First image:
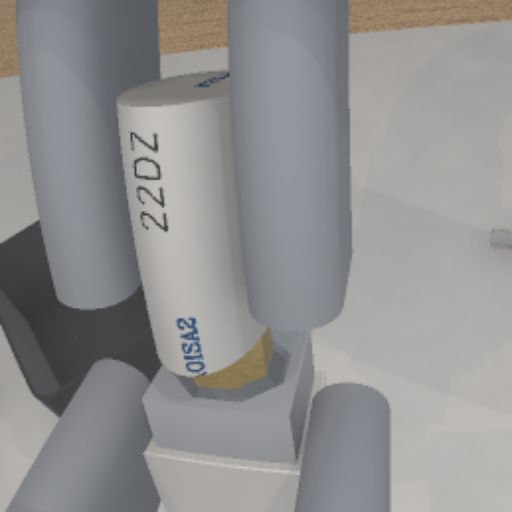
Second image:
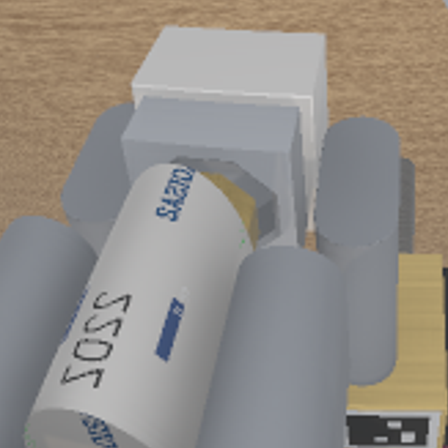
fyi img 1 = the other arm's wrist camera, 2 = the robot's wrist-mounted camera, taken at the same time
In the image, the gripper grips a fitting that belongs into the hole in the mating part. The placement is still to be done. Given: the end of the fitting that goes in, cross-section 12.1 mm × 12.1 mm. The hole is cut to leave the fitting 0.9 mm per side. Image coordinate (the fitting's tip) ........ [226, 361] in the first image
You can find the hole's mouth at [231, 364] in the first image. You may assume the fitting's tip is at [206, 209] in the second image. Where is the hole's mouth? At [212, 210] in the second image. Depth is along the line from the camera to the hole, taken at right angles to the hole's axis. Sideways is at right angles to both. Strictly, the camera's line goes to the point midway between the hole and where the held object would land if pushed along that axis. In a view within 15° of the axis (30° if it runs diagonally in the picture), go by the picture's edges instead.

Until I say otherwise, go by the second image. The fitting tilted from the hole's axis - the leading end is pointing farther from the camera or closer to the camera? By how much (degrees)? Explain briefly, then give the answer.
If it were straight, the fitting would be seen about 45° from end-on
It's seen about 45° from end-on
Its rear end leans 45 - 45 = 0°
Answer: 0°
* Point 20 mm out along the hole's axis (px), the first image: [212, 229]
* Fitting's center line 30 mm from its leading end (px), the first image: [198, 146]
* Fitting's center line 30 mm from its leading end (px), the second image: [137, 425]
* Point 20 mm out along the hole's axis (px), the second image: [171, 342]
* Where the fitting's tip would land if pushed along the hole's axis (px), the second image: [206, 208]
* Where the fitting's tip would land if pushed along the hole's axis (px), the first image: [227, 362]
